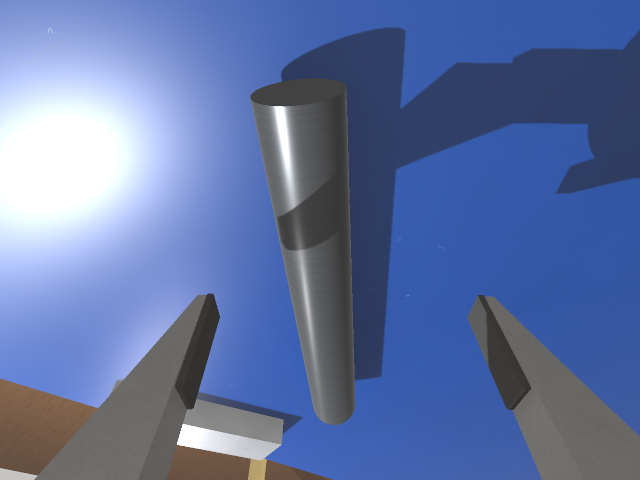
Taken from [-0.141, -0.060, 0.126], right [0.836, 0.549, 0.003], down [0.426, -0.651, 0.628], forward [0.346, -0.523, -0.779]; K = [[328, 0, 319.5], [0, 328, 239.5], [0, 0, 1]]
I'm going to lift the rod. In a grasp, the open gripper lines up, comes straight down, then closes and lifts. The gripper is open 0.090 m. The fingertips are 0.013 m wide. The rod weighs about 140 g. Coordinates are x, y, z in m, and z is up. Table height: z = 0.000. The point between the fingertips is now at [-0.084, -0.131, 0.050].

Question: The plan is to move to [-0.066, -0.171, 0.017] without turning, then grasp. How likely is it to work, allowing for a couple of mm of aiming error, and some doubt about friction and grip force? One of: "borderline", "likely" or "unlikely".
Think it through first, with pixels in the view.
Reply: Open fingertips: [235, 309] and [410, 310]
Their height above the table: 0.017 m
Way in: clear.
The fingers overlap it by 0.014 m from their tips.
Width at the pads: 0.030 m
Once gripped, the pads press on it about 5° from head-on.
Weight: about 140 g
Center of mass: [323, 307], 0.001 m horizontally from the middle of where it's gripped
The pads can hold that.
Answer: likely

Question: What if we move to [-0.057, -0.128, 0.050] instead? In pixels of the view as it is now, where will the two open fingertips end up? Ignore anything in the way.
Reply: [287, 324] and [526, 325]

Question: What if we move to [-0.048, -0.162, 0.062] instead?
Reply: [263, 400] and [481, 400]

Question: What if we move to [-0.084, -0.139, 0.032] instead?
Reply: [220, 281] and [440, 282]

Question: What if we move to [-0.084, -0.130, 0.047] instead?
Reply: [220, 296] and [470, 297]

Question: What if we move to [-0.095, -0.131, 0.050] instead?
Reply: [186, 293] and [449, 294]
